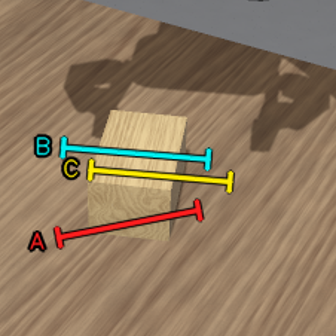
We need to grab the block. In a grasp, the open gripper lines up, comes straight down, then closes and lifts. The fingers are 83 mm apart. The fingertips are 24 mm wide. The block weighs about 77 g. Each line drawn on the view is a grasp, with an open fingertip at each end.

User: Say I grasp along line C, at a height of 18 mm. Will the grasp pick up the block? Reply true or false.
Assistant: true
